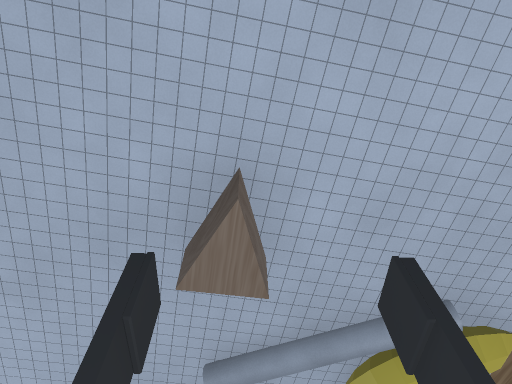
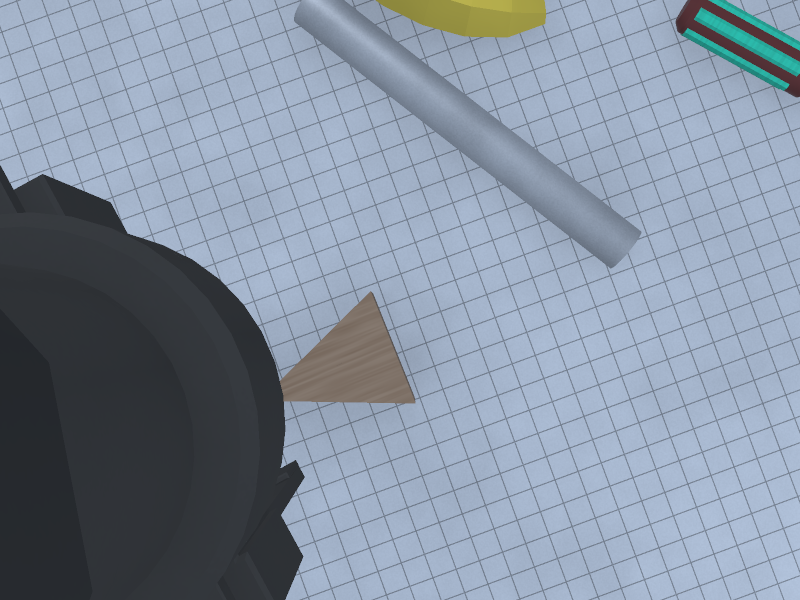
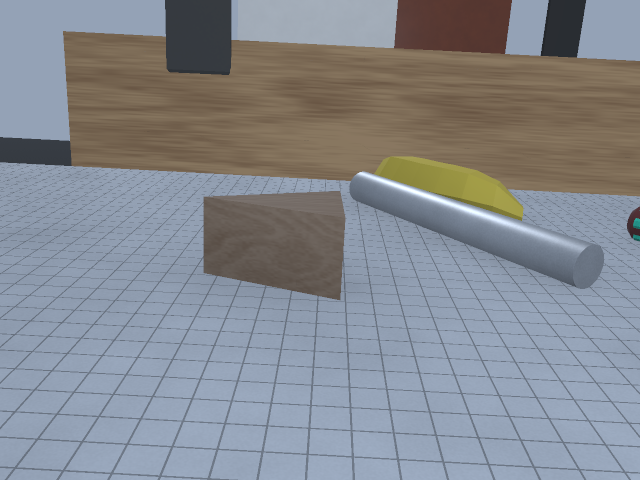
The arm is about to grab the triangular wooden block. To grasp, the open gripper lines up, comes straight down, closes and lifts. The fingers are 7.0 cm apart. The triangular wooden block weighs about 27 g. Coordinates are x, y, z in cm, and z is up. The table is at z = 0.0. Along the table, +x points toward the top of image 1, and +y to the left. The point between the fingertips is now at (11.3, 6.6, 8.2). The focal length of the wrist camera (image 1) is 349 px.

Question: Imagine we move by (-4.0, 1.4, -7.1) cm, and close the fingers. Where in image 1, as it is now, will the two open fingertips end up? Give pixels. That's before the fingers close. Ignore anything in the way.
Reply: (171, 243) and (300, 245)

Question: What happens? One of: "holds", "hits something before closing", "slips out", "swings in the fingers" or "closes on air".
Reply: holds
